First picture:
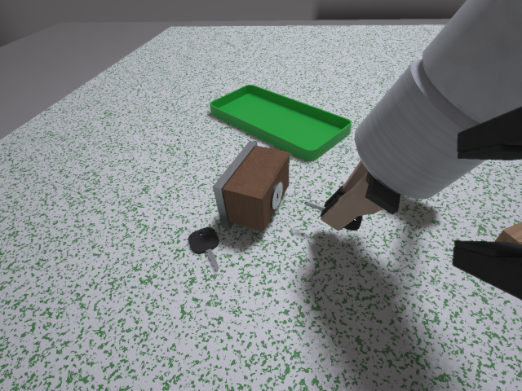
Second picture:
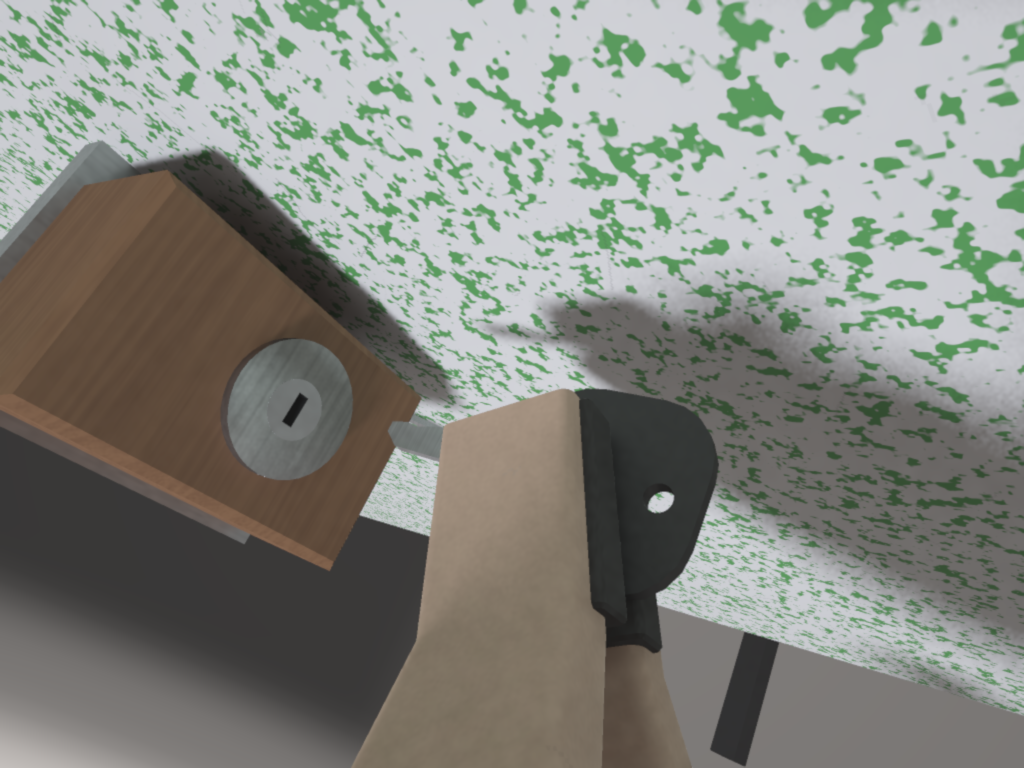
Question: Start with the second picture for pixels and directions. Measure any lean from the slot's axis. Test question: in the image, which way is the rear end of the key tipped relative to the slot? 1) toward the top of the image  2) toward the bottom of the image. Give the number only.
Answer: 2
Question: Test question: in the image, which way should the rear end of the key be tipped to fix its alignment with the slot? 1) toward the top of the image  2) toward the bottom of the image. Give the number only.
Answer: 1
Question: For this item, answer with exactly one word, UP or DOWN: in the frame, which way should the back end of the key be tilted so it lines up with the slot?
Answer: UP
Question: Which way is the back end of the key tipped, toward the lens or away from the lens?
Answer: Away from the lens
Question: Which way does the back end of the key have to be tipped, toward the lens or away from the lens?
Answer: Toward the lens
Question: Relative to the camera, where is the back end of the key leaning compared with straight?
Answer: Away from the camera
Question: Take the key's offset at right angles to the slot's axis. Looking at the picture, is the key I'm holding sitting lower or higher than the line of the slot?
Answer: higher
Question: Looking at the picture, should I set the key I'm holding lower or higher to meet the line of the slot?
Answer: lower
